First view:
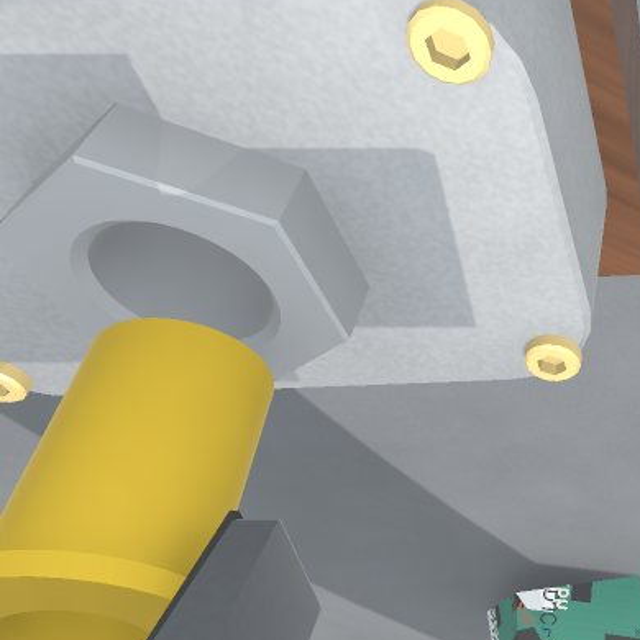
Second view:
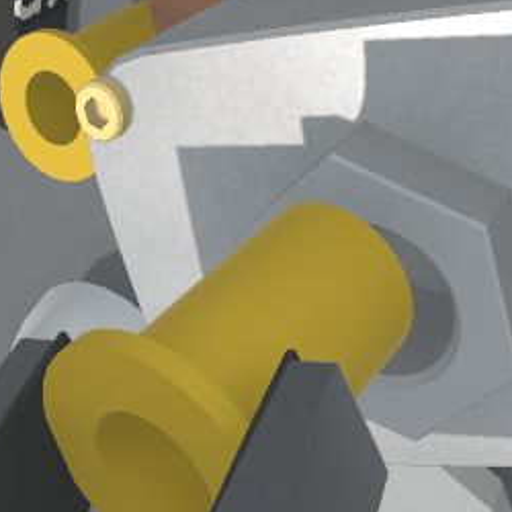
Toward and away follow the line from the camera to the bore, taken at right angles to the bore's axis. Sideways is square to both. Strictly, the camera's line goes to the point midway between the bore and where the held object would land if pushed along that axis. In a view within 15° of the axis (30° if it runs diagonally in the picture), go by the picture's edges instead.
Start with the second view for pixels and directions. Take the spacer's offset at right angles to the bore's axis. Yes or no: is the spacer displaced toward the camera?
Yes

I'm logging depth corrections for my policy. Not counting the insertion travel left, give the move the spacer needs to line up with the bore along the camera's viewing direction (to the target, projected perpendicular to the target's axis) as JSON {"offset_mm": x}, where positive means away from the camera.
{"offset_mm": 4.1}

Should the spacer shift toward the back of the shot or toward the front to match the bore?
Toward the back

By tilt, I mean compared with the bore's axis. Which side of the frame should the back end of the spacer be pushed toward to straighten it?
Right

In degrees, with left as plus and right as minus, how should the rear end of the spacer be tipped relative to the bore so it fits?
-3.9°

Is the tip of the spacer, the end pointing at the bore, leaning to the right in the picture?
Yes

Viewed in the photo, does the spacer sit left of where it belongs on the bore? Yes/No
Yes

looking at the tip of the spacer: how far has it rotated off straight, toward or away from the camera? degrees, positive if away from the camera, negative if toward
-5.2°

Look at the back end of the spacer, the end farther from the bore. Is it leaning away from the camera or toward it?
Away
